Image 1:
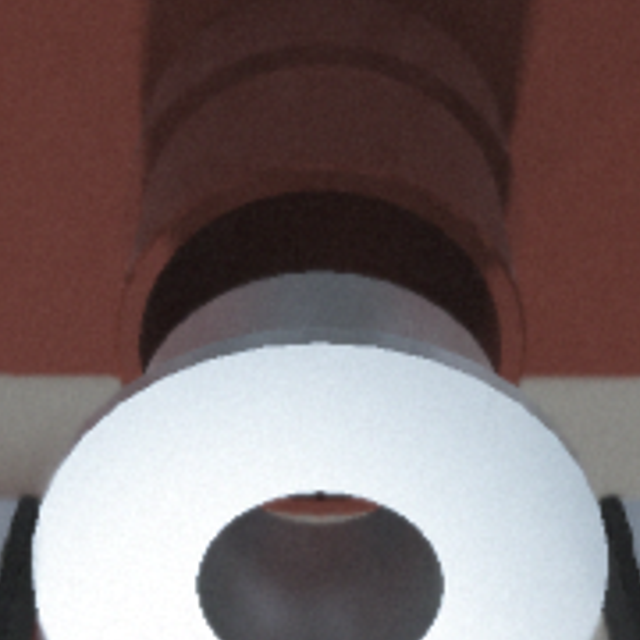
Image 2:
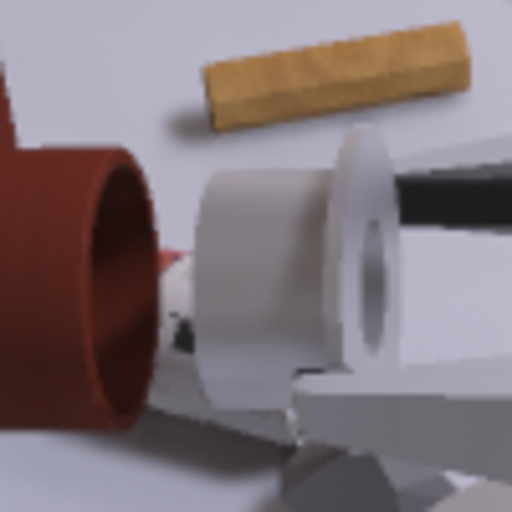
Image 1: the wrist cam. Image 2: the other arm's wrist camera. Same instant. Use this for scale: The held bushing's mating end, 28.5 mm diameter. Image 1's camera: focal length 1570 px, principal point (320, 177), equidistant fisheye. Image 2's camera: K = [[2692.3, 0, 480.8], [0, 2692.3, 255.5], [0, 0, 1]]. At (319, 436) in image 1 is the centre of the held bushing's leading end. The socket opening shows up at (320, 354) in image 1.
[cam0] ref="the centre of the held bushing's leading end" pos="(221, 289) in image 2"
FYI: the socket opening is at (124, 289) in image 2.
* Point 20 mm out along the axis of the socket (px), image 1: (318, 499)
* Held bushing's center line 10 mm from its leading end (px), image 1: (319, 515)
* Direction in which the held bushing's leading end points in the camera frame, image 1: [0.00, -0.42, 0.91]
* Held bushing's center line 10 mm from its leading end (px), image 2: (304, 289)
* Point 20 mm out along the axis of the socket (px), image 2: (288, 289)
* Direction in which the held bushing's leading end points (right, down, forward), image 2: [-0.99, 0.00, 0.15]
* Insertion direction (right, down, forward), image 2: [-0.99, 0.01, 0.14]
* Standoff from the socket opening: 0.0119 m
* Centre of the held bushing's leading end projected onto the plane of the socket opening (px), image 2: (124, 289)
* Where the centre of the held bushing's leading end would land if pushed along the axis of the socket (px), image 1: (320, 355)
